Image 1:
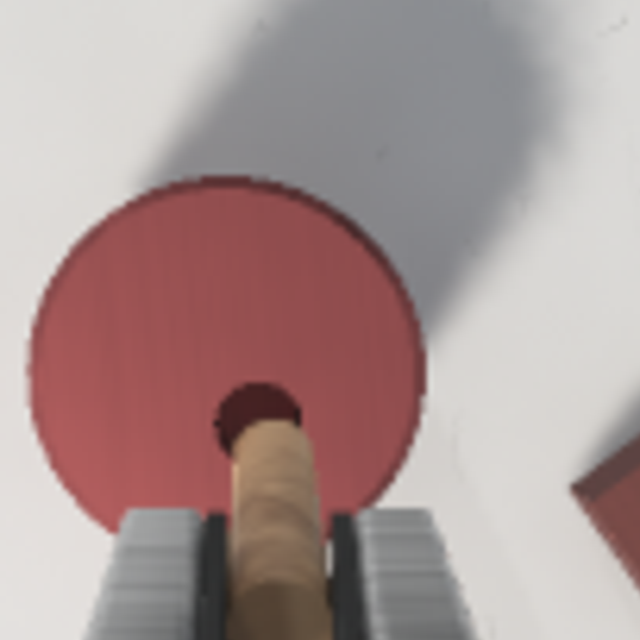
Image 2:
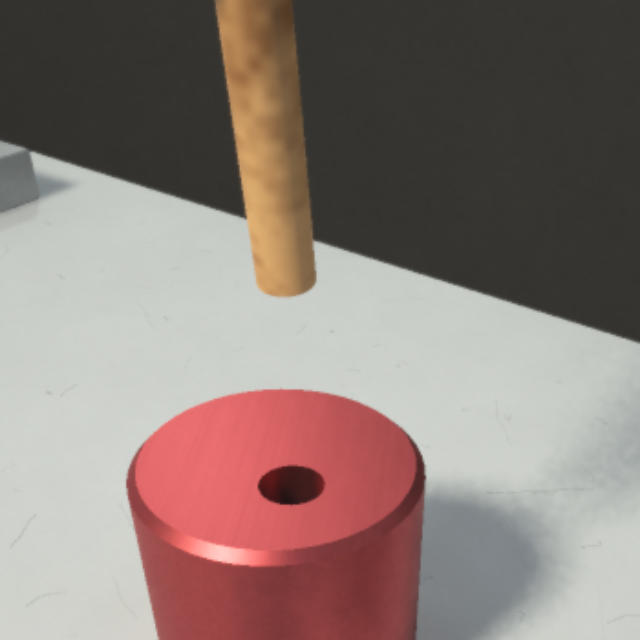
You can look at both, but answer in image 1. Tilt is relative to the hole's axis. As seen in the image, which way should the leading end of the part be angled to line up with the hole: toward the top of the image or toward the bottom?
bottom
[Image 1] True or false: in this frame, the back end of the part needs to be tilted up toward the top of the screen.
True
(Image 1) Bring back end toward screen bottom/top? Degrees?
Toward screen top, 8°
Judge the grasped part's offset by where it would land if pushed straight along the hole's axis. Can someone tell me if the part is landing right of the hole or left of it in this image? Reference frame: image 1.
It's landing right of it.
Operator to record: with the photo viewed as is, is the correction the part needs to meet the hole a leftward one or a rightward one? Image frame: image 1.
Leftward
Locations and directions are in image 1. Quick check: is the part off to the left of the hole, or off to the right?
It's off to the right.
